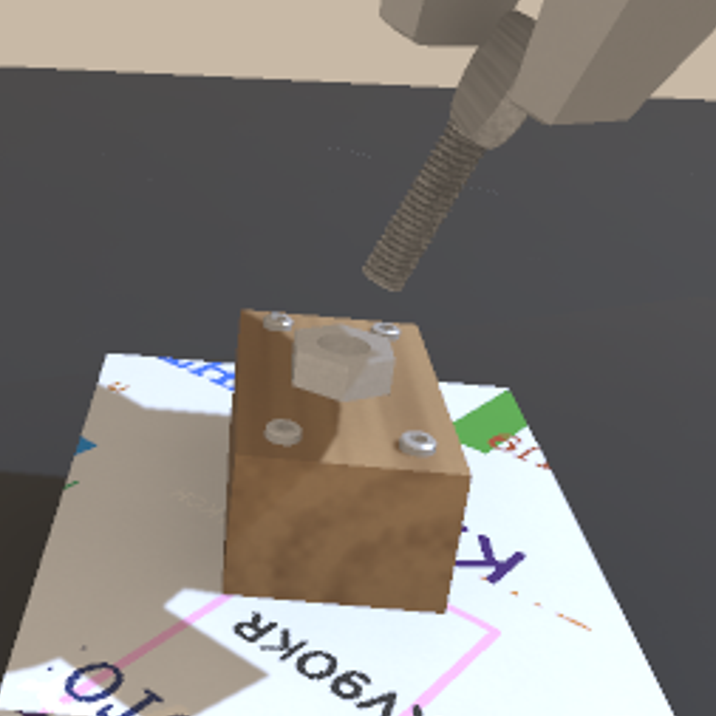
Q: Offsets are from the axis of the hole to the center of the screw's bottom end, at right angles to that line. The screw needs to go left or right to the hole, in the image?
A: Left
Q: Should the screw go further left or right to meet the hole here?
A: left
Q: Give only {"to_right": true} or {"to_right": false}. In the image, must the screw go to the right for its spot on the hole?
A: {"to_right": false}
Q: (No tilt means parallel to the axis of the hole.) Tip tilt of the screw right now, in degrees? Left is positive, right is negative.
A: +22°
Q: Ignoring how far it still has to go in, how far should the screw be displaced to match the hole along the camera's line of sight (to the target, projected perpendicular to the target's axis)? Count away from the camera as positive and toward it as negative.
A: -1.7 mm
